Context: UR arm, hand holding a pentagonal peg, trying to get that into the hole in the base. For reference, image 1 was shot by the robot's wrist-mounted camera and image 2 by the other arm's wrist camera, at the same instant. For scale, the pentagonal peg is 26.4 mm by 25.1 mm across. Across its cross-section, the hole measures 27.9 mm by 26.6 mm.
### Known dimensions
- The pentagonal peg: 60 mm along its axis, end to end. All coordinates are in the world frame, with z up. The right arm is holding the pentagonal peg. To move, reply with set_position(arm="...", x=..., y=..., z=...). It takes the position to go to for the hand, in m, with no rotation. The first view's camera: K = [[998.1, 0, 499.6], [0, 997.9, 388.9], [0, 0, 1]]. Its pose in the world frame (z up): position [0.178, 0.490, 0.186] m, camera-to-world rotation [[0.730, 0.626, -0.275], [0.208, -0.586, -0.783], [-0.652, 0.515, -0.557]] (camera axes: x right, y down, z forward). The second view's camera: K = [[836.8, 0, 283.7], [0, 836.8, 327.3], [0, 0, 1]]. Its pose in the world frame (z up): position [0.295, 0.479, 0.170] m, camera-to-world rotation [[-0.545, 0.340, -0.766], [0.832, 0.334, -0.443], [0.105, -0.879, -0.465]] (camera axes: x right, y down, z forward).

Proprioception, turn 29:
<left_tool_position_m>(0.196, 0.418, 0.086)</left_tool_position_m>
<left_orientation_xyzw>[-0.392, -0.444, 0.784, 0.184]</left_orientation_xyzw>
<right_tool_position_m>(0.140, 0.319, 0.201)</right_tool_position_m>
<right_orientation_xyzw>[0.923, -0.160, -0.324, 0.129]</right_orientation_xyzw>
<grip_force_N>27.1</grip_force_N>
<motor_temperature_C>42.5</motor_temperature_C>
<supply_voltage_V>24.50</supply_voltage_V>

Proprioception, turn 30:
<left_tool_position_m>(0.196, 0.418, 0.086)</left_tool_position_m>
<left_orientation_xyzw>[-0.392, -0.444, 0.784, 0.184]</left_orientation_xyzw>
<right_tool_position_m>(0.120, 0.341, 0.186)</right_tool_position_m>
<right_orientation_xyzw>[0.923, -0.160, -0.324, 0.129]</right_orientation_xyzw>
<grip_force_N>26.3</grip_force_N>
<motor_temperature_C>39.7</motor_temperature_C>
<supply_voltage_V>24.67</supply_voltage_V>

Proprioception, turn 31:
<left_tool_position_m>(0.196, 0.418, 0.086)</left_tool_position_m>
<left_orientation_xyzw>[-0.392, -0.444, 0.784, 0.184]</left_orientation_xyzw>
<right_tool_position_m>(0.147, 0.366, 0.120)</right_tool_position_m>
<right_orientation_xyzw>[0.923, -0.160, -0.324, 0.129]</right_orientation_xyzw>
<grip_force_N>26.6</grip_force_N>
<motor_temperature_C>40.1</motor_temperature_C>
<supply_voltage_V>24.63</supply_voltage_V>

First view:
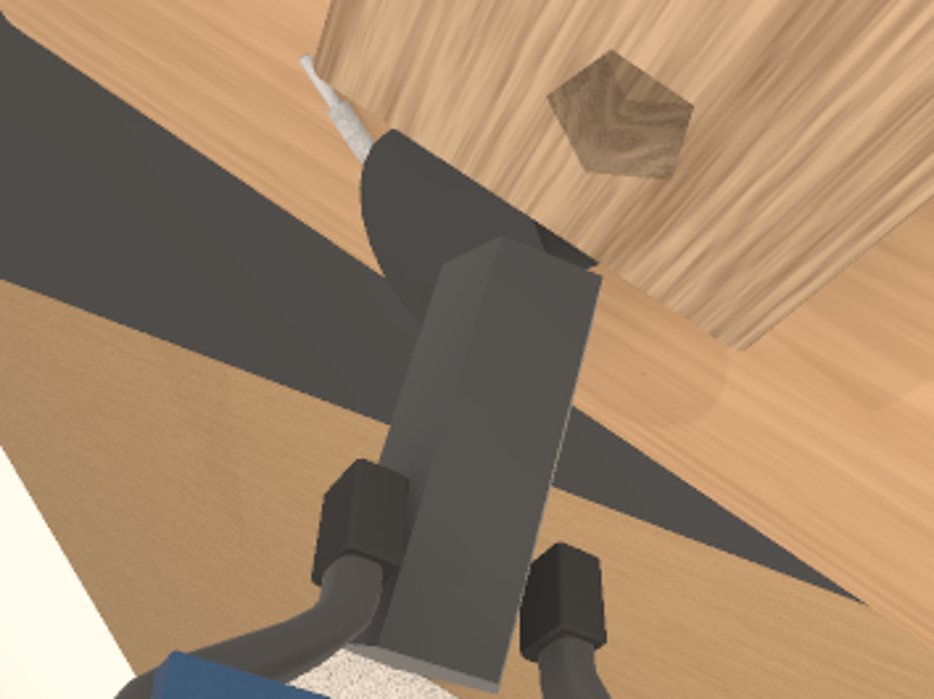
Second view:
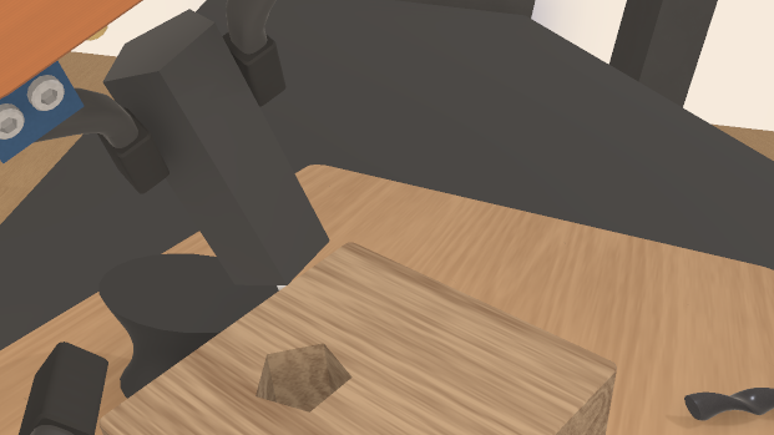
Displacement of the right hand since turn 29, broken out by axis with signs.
(0.007, 0.047, -0.081)
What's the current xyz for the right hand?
(0.147, 0.366, 0.120)
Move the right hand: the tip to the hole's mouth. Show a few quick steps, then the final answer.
Now at (0.147, 0.366, 0.120)
Move by (-0.014, 0.003, -0.041)
x: 0.147 - 0.014 = 0.133
y: 0.366 + 0.003 = 0.369
z: 0.120 - 0.041 = 0.079
Final answer: set_position(arm="right", x=0.133, y=0.369, z=0.079)
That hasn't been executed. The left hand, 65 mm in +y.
set_position(arm="left", x=0.196, y=0.483, z=0.086)
